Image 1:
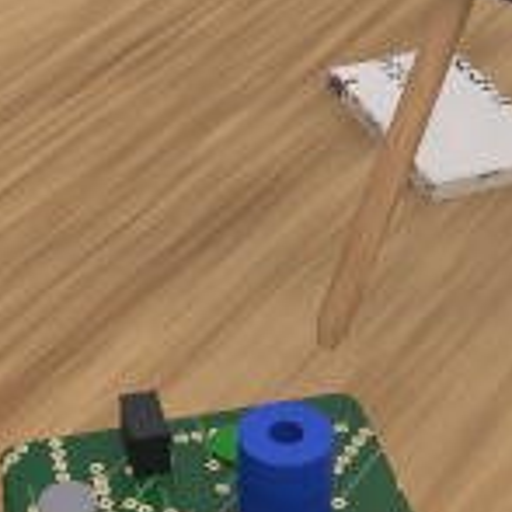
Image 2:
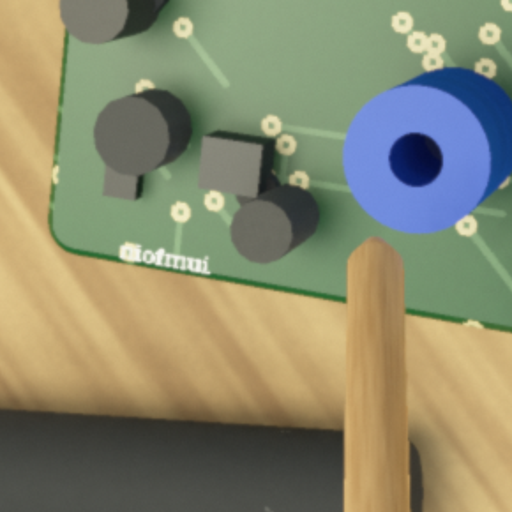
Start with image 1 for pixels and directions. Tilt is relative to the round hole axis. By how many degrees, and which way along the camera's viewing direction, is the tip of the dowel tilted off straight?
23° toward the camera
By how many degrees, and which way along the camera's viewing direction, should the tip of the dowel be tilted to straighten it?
23° away from the camera
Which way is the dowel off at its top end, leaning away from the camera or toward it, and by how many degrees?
Away from the camera, 23°
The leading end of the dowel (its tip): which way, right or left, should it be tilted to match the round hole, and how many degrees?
Right, 19°
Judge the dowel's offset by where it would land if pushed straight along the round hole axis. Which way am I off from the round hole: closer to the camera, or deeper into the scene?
Deeper into the scene.
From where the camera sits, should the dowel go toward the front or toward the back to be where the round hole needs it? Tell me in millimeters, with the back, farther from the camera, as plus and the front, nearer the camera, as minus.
-1 mm
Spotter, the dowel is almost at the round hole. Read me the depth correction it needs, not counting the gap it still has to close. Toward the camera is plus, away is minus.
+1 mm
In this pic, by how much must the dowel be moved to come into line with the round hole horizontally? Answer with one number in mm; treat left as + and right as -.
+4 mm
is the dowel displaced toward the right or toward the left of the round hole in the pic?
toward the right
